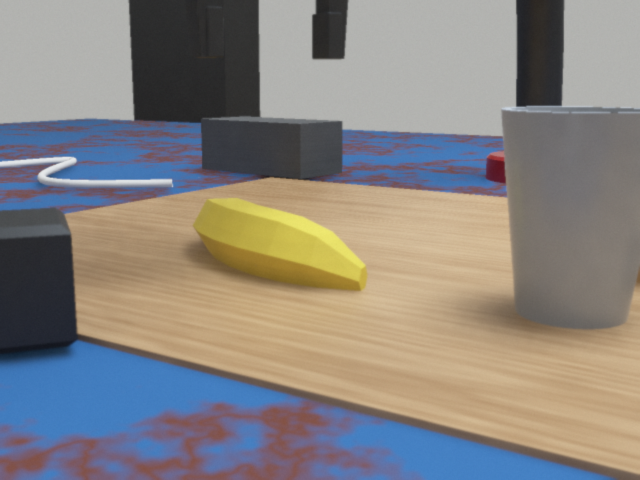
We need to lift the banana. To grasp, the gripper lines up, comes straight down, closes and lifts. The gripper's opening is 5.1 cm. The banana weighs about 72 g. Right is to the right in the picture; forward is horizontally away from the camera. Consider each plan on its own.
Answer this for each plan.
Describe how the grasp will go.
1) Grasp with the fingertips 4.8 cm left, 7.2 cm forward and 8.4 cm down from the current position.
It slips out of the fingers as they lift.
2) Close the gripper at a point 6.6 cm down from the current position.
The fingers miss it, and close on air.
